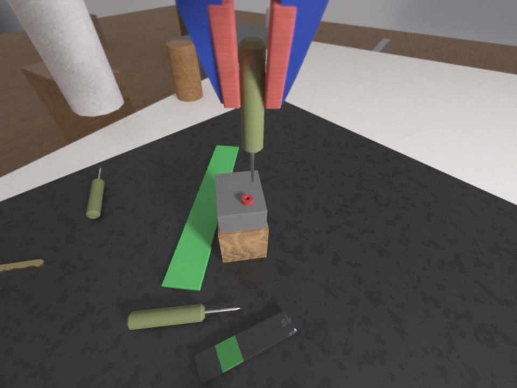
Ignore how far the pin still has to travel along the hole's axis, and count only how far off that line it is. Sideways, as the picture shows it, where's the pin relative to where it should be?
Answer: Too far right

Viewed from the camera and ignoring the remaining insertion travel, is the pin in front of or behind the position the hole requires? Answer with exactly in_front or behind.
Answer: in_front
